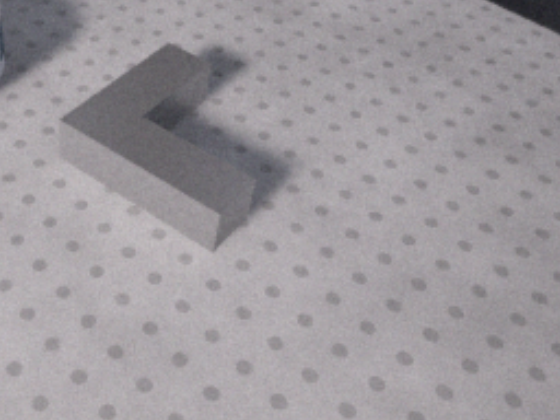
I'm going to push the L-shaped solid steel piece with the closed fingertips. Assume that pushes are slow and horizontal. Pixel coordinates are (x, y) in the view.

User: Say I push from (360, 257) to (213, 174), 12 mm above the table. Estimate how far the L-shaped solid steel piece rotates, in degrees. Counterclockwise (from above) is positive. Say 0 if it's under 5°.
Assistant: 0
